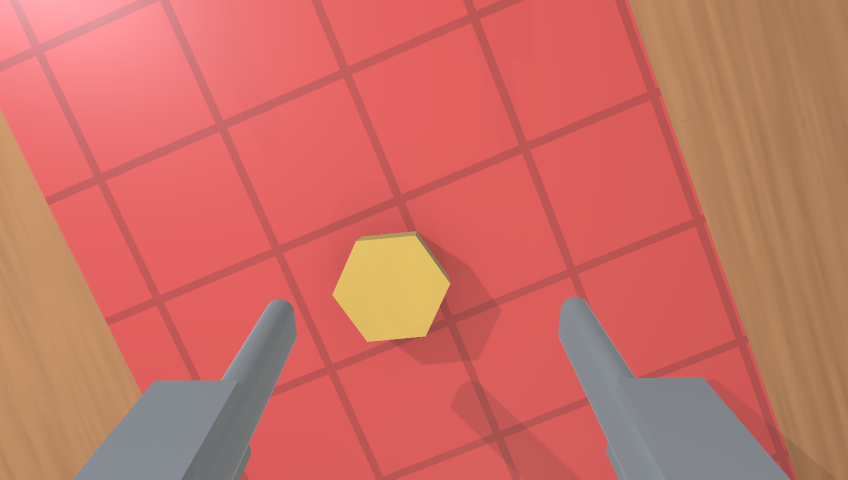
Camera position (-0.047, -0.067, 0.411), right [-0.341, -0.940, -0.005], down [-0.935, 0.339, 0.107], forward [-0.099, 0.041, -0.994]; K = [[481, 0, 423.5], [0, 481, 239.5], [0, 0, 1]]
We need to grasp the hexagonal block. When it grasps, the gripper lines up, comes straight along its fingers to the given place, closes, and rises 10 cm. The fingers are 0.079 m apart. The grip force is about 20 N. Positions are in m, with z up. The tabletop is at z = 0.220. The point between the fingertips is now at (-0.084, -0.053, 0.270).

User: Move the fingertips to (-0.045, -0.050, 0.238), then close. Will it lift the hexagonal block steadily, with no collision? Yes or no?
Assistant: No

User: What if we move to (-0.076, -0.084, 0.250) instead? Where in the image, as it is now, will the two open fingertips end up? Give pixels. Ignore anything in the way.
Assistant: (386, 254) and (621, 252)

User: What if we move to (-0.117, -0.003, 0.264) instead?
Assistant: (194, 461) and (437, 460)

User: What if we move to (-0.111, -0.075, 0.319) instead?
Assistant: (375, 474) and (767, 472)

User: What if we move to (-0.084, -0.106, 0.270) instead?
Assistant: (462, 263) and (730, 261)

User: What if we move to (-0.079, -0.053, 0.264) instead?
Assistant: (294, 300) and (548, 299)

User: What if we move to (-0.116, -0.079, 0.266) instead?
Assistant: (411, 383) and (664, 381)

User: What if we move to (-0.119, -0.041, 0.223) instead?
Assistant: (330, 379) and (524, 378)
